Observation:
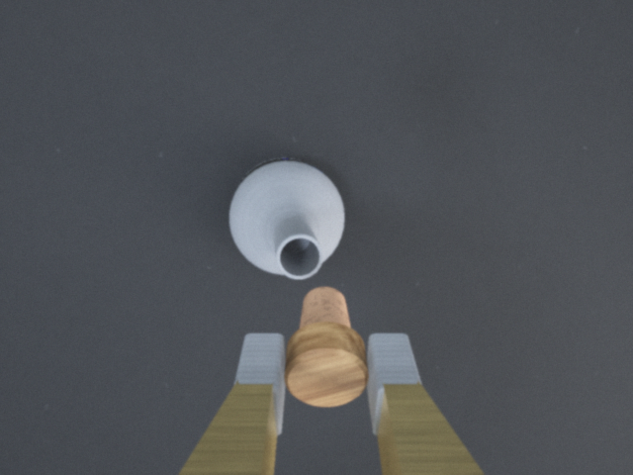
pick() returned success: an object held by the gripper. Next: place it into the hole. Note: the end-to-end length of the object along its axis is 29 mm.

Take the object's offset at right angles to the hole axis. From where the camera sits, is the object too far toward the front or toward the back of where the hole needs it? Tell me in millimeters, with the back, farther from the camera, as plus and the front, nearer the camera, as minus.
+5.2 mm

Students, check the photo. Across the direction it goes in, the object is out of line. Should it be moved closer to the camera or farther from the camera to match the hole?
Closer

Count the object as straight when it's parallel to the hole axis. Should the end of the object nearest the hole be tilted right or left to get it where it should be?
left

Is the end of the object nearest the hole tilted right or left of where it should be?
right

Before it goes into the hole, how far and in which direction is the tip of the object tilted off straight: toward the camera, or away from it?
11° toward the camera
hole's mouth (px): [299, 257]
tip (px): [324, 303]
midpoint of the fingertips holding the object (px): [326, 356]
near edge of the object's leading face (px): [318, 287]
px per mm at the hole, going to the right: 2.6
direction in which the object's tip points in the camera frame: [0.00, -0.50, 0.87]
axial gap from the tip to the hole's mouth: 32.6 mm
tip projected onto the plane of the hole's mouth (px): [310, 266]
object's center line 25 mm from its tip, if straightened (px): [340, 348]
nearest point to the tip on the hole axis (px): [310, 292]
